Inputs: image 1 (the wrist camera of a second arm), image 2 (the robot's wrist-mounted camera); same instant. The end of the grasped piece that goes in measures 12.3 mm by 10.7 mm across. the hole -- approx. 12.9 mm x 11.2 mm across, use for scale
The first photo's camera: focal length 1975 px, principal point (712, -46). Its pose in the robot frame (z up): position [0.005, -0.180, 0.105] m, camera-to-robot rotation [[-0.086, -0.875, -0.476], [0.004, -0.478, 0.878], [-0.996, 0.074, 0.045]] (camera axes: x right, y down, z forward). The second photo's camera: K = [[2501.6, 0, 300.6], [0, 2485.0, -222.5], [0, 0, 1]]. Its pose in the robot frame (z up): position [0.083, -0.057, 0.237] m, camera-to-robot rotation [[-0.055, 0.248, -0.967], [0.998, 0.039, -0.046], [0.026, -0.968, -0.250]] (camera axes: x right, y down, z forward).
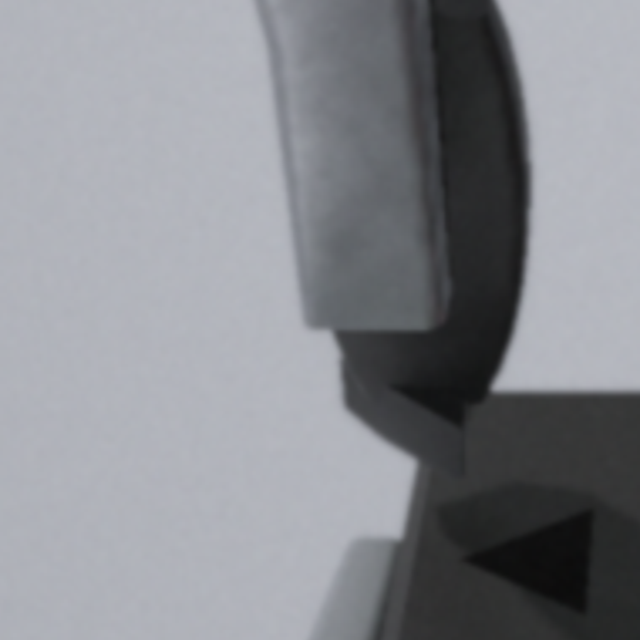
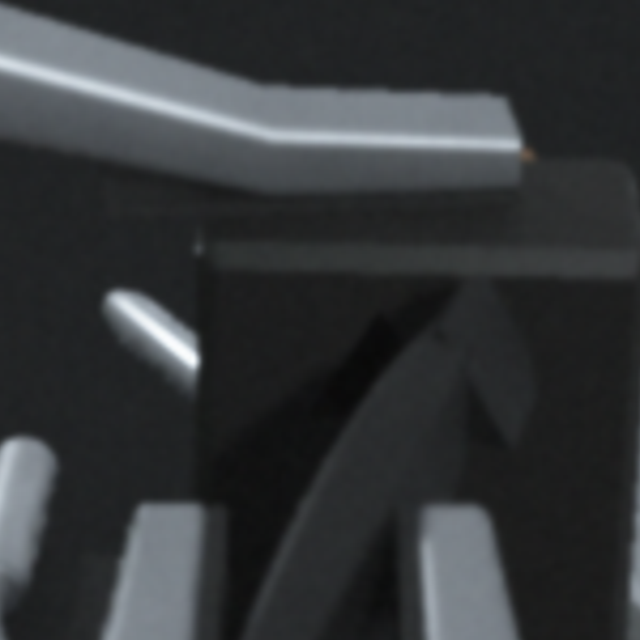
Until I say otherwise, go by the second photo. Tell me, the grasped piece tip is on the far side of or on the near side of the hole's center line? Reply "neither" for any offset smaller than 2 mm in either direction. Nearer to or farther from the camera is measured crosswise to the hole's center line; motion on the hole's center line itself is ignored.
near side
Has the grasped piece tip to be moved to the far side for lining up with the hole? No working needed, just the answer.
yes
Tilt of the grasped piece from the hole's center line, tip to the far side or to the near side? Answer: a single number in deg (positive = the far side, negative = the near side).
-3
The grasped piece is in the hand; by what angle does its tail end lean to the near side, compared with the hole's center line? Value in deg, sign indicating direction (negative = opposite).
-3
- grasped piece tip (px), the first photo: (428, 442)
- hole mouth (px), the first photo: (546, 559)
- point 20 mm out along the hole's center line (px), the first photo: (537, 367)
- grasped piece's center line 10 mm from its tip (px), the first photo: (426, 379)
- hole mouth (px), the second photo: (377, 382)
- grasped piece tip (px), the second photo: (484, 311)
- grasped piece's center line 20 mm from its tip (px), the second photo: (411, 455)
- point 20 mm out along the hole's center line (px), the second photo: (381, 520)
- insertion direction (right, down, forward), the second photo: [0.01, -0.33, 0.94]
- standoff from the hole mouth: 5.2 mm
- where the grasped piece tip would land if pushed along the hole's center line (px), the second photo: (481, 279)
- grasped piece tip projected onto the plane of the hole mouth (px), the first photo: (432, 488)
